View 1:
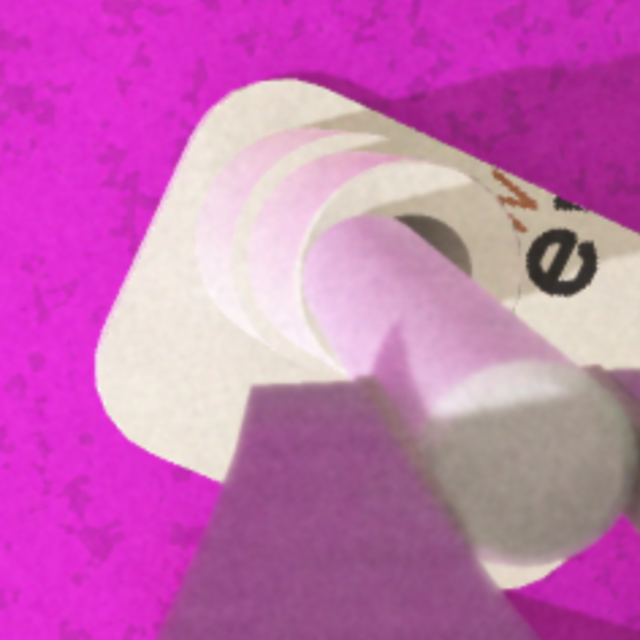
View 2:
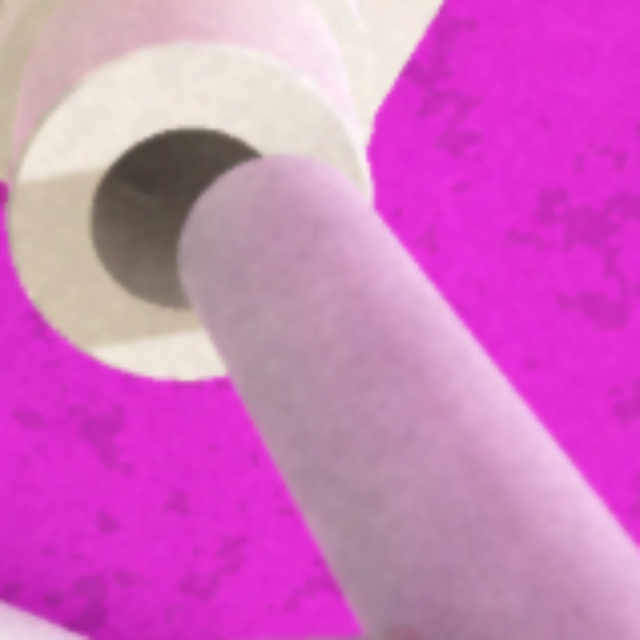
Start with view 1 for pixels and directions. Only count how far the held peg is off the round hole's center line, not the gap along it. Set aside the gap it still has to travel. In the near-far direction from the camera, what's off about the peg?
It's too near the camera.

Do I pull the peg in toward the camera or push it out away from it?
Push it out away from the camera, 5.2 mm.

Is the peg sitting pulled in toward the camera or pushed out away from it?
Pulled in toward the camera, 5.2 mm.

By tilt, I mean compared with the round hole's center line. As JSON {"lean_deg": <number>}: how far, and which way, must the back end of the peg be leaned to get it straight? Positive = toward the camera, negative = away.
{"lean_deg": -9}

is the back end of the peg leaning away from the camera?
no

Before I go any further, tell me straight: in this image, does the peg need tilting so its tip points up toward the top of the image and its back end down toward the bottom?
No

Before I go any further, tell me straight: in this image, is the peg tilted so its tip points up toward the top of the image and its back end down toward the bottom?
Yes

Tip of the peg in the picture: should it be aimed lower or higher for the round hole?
lower
